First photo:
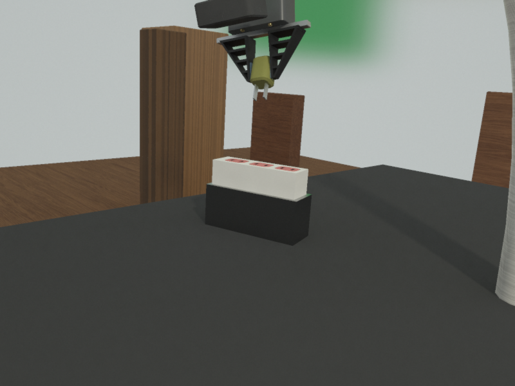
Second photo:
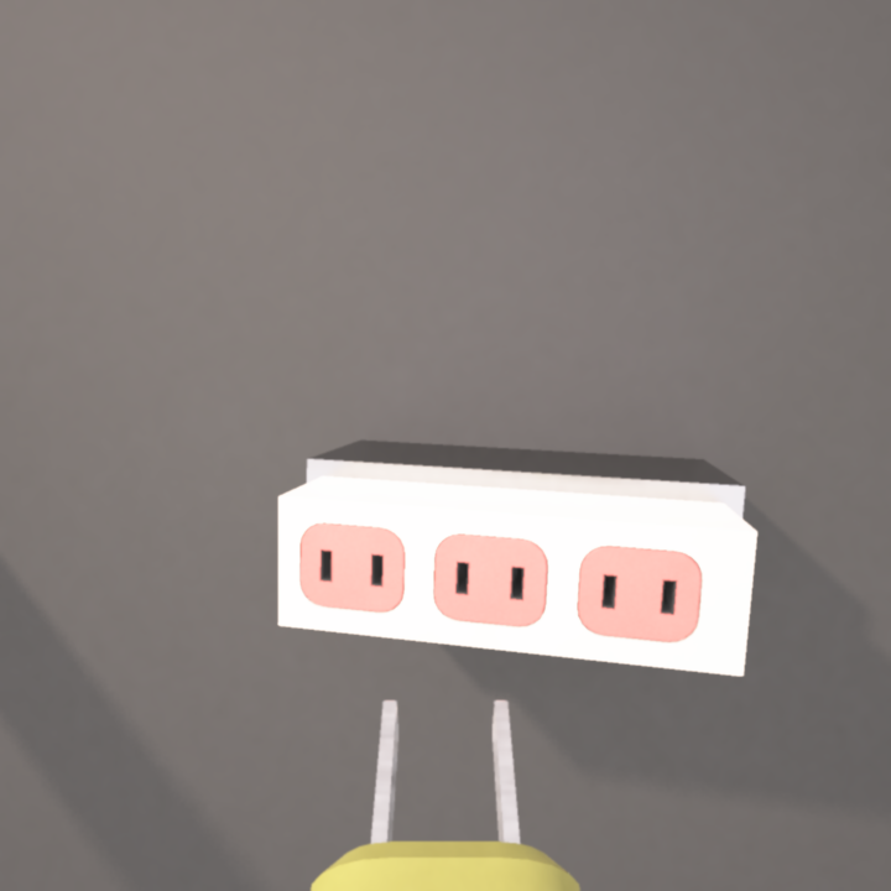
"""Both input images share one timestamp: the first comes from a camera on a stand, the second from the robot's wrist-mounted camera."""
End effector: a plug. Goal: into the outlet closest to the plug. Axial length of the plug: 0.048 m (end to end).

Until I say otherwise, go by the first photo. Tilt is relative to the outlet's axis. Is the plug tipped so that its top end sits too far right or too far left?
right
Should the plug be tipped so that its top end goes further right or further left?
left
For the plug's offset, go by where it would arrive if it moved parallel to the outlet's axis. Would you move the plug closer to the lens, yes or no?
No
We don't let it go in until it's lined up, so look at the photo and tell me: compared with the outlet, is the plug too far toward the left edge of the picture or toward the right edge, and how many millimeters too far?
Toward the left edge, 6.3 mm
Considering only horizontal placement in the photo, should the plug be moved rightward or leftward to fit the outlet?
It should be moved rightward.
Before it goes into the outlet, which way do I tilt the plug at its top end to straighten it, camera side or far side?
Camera side
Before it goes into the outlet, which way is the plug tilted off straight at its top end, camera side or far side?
Far side
